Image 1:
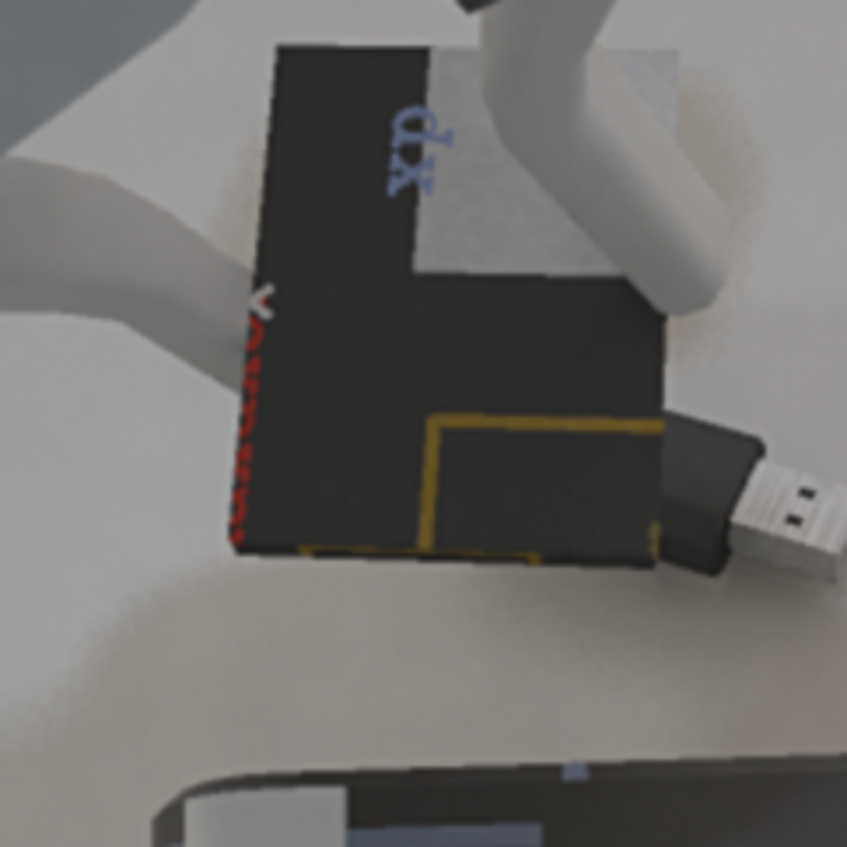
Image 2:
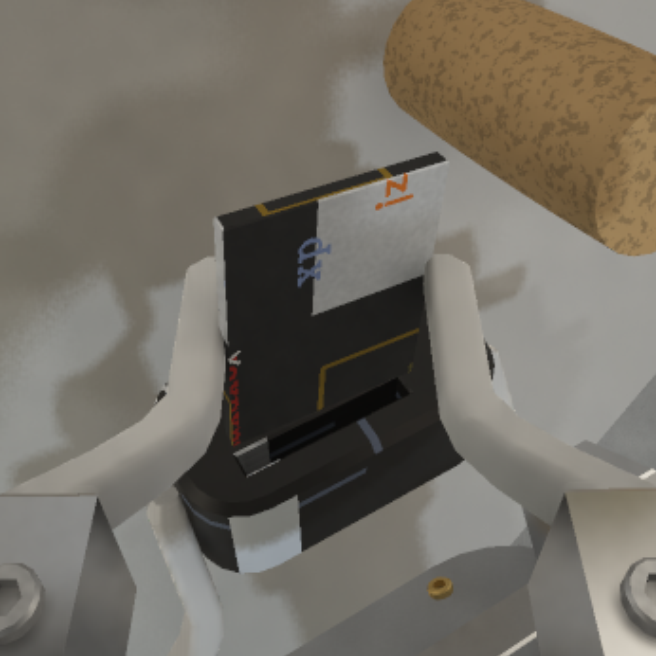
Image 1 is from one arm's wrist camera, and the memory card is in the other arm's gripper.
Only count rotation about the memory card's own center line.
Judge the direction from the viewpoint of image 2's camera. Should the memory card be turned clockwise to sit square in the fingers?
Yes
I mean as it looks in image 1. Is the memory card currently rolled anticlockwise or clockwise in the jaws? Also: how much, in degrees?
28.7° clockwise
